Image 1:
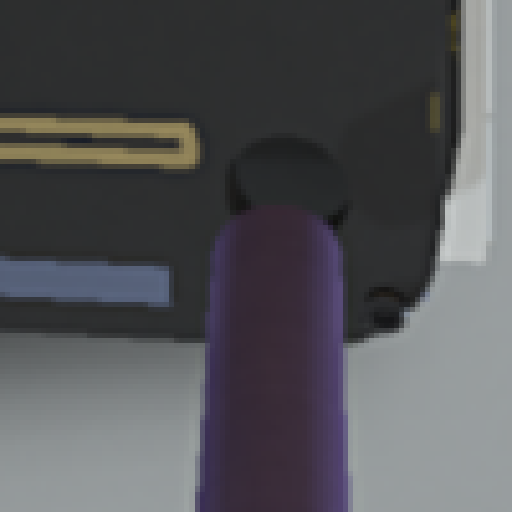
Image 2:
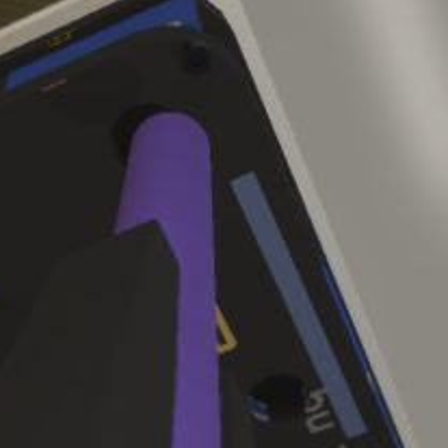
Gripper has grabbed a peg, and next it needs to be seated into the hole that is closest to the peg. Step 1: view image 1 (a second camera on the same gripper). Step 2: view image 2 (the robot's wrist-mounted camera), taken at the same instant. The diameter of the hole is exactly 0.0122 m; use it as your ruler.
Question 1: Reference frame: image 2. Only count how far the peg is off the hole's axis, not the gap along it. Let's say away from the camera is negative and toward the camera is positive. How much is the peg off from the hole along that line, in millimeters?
+1.2 mm

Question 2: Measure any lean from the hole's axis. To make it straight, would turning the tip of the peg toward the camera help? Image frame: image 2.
Yes

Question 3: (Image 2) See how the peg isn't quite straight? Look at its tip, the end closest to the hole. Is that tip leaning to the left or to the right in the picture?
Right

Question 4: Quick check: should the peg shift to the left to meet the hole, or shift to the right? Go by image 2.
It should shift to the left.
